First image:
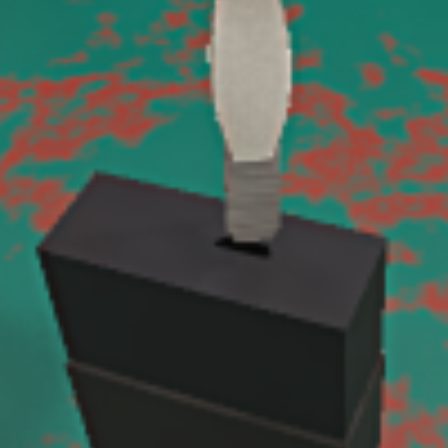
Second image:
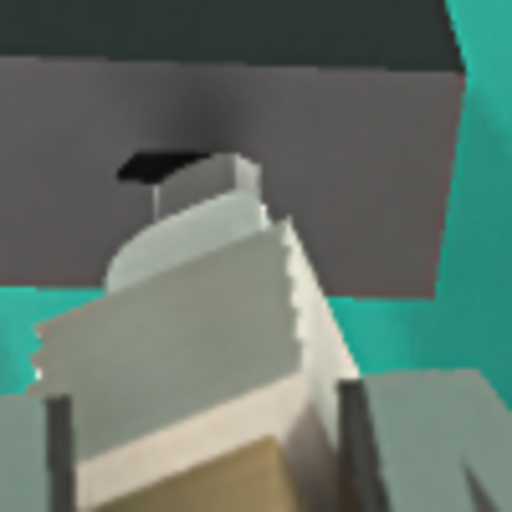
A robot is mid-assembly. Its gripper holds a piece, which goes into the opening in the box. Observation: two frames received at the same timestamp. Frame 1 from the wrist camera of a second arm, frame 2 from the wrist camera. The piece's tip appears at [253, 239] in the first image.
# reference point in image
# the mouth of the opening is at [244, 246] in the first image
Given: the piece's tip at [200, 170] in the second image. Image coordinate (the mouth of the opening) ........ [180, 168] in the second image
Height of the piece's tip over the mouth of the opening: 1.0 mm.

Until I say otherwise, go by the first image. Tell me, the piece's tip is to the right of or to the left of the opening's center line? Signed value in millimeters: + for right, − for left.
1.3

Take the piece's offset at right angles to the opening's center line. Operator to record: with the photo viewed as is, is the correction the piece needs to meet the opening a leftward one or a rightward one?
Leftward

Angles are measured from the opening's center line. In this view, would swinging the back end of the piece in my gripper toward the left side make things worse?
No

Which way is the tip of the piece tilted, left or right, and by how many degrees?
Left, 3 degrees

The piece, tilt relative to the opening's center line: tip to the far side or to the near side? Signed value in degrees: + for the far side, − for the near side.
-17

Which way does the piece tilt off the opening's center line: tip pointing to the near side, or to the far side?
near side

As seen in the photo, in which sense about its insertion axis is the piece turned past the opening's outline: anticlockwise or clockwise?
anticlockwise

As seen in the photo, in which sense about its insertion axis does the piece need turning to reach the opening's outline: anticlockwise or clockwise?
clockwise

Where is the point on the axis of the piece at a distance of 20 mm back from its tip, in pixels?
[250, 89]

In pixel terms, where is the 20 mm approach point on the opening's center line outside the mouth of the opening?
[233, 121]

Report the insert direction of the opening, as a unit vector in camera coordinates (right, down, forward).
[0.05, 0.71, 0.70]

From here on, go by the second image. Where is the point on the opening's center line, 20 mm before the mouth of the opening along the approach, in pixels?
[204, 370]

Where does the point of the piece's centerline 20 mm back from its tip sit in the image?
[204, 277]

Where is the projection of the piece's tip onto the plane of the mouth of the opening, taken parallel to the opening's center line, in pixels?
[198, 160]

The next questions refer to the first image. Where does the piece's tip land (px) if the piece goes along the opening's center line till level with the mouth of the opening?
[254, 245]
